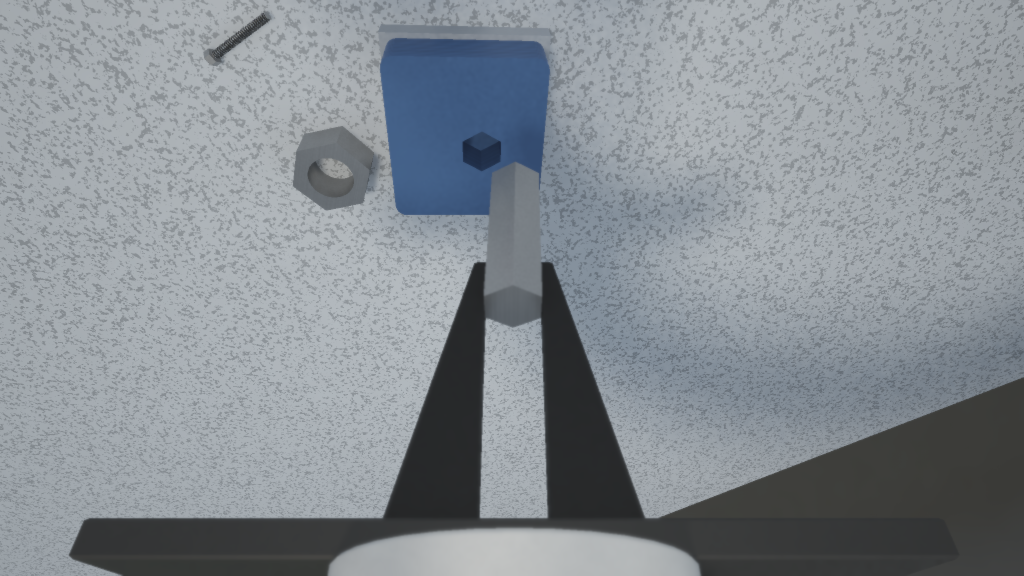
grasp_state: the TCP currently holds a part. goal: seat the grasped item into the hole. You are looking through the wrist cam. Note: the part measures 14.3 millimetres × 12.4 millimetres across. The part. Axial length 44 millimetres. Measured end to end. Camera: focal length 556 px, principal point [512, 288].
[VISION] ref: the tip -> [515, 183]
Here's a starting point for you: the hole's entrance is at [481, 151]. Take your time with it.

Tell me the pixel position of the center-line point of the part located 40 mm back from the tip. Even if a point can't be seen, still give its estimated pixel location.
[513, 294]
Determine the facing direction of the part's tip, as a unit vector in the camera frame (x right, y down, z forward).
[0.02, -0.74, 0.67]
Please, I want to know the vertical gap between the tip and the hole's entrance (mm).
41.7 mm
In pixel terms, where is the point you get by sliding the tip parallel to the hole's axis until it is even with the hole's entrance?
[506, 116]
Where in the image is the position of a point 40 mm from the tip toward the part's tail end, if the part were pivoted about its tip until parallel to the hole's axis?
[528, 281]
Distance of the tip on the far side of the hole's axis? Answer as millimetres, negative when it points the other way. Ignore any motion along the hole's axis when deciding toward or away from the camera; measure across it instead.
-11.9
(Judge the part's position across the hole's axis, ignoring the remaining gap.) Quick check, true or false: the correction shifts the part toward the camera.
False
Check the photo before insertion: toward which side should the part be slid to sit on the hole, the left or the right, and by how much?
The left, 9.2 mm
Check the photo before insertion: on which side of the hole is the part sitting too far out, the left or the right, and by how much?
The right, 9.2 mm
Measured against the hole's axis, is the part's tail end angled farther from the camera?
Yes
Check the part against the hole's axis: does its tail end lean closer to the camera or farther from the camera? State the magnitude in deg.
Farther, 6°
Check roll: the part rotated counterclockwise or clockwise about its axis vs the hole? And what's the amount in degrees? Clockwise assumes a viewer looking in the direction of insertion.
Counterclockwise, 3°
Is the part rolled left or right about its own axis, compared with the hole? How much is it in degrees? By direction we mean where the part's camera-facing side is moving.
Left, 3°
